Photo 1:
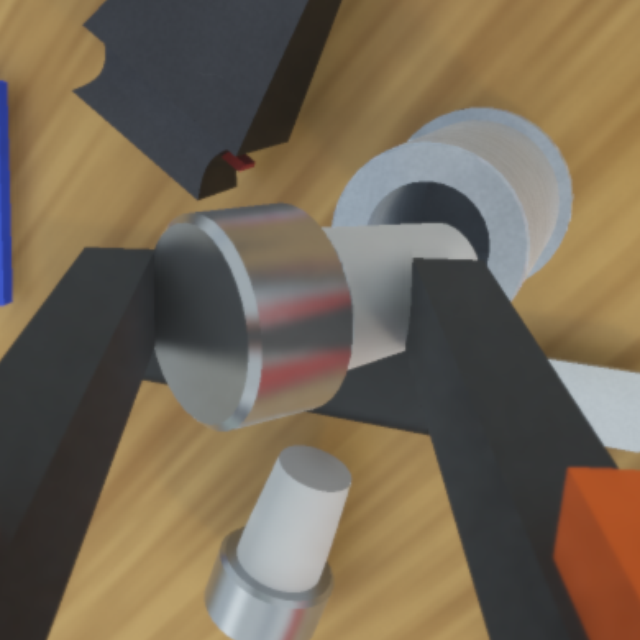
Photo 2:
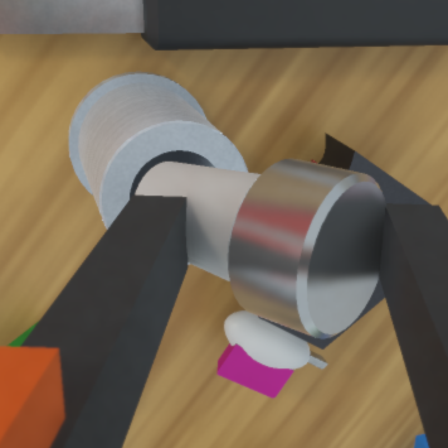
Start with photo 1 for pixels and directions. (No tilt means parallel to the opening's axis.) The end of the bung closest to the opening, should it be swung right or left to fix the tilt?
It should be swung left.
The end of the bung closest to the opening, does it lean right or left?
It leans right.
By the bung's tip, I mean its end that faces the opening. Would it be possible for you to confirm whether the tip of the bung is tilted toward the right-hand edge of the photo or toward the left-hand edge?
It is tilted toward the right-hand edge.
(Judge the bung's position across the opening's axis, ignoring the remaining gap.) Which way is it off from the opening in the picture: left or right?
Right
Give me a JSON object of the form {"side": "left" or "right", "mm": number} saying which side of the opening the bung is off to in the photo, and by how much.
{"side": "right", "mm": 4.3}
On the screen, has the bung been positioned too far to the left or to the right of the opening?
It has been positioned too far to the right.
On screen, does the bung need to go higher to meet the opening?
Yes
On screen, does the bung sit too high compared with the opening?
No
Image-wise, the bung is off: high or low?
Low
